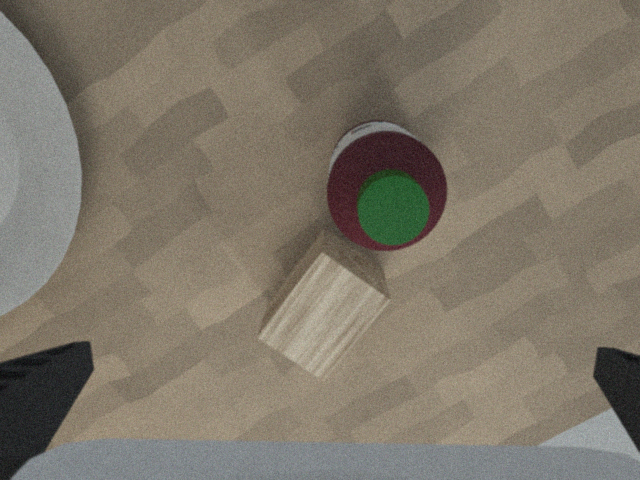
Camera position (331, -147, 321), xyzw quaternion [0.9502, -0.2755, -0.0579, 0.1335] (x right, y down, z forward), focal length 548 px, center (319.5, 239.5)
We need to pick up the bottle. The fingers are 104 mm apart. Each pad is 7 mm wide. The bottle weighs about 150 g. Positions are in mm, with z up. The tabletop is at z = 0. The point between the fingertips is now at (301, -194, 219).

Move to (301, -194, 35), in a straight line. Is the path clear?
No
